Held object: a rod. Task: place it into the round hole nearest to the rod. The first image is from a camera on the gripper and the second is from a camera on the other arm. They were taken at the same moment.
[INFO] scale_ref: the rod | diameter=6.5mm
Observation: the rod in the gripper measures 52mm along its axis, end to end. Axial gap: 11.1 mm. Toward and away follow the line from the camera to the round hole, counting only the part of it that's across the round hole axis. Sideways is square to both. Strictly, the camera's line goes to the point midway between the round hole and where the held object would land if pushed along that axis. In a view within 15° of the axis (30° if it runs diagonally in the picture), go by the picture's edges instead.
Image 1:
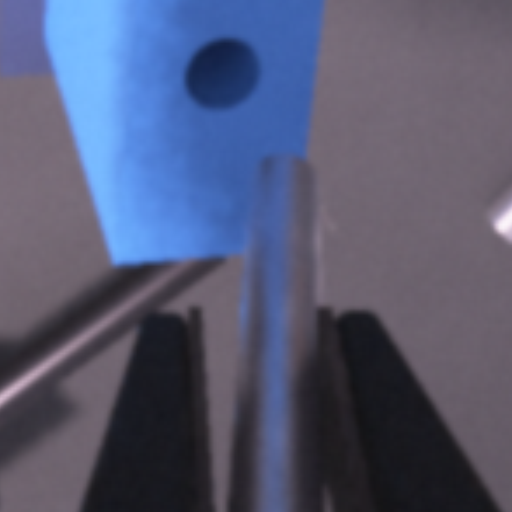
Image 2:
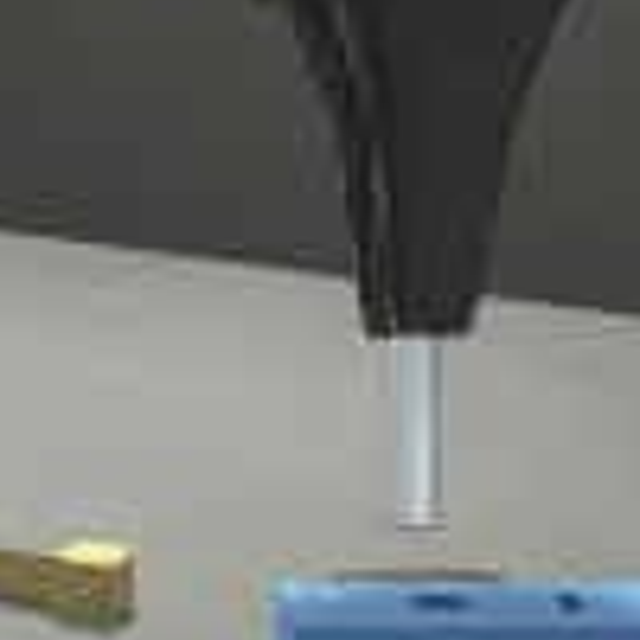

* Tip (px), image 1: (284, 185)
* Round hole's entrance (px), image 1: (222, 74)
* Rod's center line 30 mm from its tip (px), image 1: (277, 442)
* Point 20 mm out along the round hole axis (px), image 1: (289, 196)
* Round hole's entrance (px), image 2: (441, 602)
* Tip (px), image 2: (413, 526)
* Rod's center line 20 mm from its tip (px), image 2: (412, 366)
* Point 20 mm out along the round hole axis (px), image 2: (452, 451)
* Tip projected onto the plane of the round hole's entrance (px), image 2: (407, 610)
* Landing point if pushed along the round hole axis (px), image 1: (248, 118)
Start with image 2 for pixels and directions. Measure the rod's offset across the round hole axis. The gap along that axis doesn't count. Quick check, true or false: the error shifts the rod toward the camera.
True
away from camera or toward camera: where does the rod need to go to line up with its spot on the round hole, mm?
away from camera, 4.1 mm
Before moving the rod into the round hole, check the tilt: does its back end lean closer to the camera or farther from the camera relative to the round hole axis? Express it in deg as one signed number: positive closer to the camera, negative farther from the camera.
-19.4
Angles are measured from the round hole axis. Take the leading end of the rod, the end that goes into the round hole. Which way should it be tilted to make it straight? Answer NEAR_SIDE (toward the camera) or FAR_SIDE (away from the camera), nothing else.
FAR_SIDE
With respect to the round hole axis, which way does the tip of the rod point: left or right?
Right
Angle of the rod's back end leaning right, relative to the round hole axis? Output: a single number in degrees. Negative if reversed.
-4.5
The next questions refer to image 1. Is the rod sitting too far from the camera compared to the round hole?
Yes
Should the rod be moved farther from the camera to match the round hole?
No
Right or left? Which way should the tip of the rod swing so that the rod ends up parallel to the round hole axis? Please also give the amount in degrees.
Left, 17.4°
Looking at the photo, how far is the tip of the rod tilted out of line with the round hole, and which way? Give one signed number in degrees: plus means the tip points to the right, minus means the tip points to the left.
17.4°
